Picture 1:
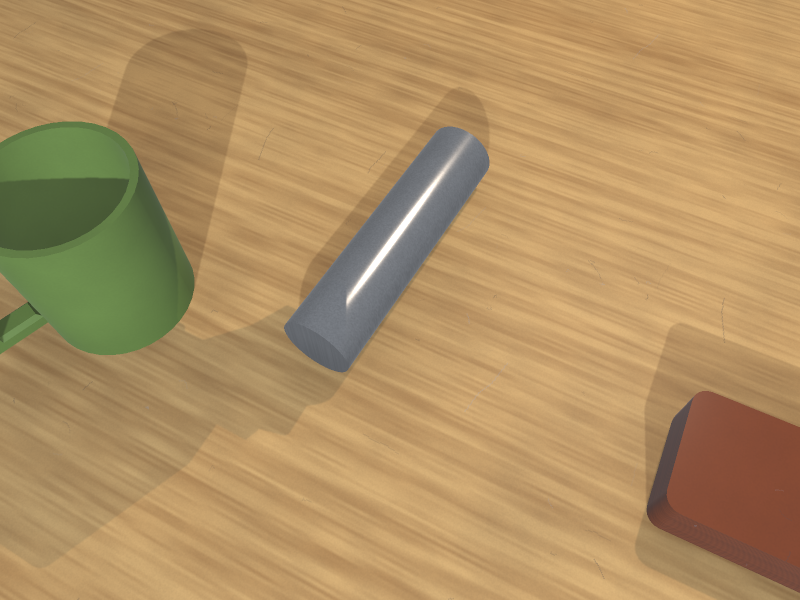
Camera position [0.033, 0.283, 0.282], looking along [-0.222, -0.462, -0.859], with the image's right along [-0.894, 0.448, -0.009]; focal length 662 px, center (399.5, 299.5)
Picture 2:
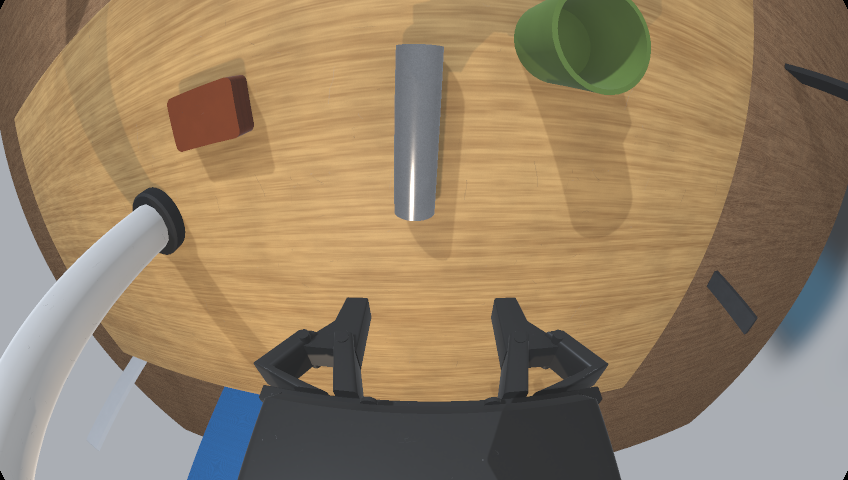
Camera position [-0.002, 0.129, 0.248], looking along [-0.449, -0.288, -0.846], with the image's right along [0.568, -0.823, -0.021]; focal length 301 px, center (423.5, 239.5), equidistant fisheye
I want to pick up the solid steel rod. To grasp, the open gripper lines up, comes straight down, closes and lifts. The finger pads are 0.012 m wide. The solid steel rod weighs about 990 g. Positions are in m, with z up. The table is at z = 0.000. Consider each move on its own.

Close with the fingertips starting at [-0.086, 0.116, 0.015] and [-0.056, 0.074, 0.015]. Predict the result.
It swings in the fingers, since they grip too far from its center of mass.

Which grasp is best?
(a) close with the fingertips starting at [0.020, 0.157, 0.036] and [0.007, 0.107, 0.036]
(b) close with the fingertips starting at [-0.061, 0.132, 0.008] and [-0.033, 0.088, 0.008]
(b)

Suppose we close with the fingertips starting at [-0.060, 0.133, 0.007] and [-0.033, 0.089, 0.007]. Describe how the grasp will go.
It's held firmly, and lifts cleanly.
